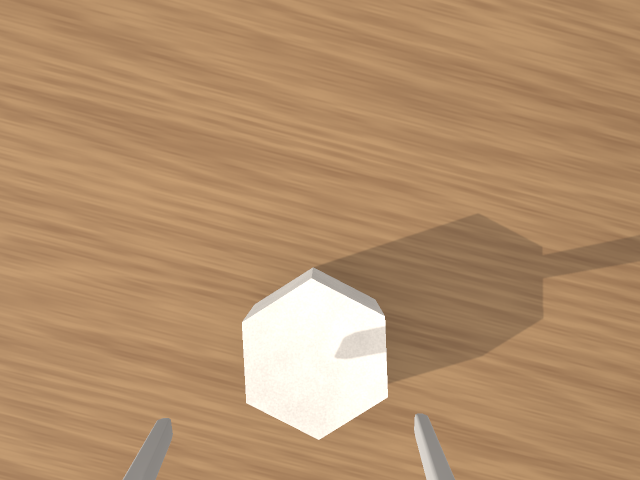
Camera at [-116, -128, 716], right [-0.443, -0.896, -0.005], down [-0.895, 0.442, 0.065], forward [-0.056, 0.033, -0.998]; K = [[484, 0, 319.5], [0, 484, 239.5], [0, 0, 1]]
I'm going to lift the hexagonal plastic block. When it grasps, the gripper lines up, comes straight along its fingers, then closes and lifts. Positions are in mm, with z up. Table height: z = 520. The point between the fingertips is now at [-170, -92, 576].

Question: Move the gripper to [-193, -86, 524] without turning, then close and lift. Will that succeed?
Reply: No.
